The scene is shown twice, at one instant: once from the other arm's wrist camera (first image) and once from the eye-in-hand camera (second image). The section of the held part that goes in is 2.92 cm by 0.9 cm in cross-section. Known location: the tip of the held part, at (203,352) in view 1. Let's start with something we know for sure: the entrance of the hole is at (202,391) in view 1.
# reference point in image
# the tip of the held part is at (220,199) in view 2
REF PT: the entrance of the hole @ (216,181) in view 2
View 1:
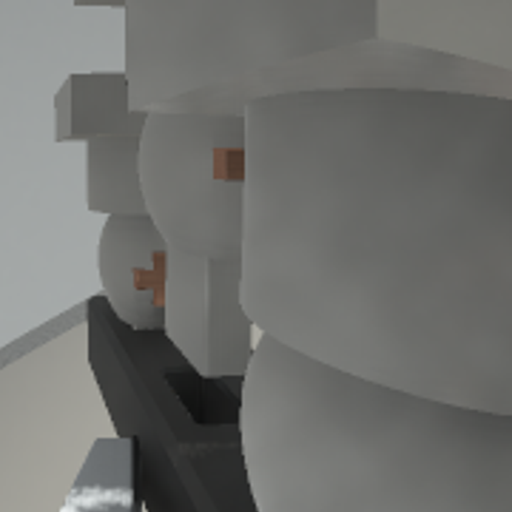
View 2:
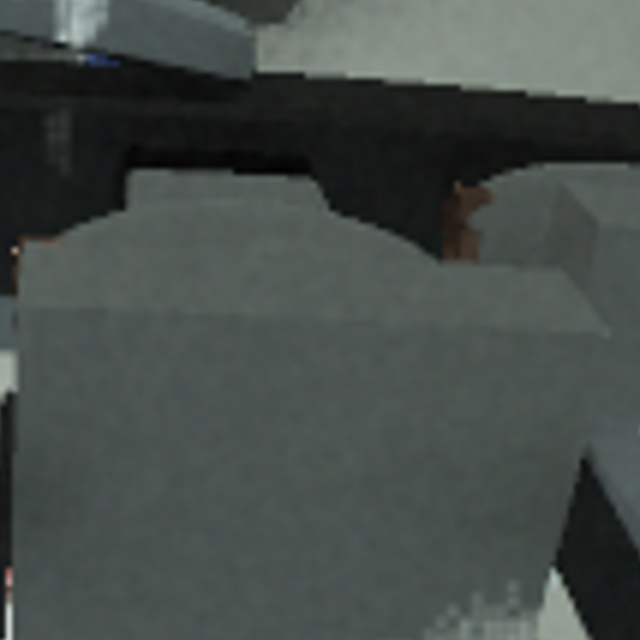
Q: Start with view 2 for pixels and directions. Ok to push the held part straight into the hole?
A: Yes. It's lined up and straight, so push it straight in.
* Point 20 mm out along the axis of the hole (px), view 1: (205,292)
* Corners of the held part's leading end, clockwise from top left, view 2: (130,168), (313,178), (308,230), (128,222)
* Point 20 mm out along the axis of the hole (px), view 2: (228,228)
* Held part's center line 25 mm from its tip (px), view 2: (237,264)
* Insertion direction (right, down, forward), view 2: [0.02, -0.49, 0.87]
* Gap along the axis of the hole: 8.2 mm
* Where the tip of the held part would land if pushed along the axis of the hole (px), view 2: (216,181)
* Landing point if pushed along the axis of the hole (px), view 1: (202,391)
